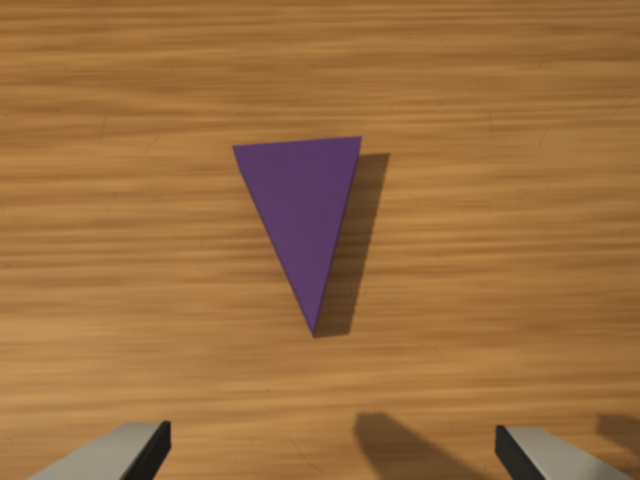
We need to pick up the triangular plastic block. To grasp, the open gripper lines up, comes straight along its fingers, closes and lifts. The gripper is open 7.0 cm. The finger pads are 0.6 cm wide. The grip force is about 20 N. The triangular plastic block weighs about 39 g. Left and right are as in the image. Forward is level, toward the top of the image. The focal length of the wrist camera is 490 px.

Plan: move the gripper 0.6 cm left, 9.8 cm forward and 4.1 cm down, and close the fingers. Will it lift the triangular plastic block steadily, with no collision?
No.

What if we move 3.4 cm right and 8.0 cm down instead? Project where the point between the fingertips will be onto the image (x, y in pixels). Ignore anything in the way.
(418, 426)
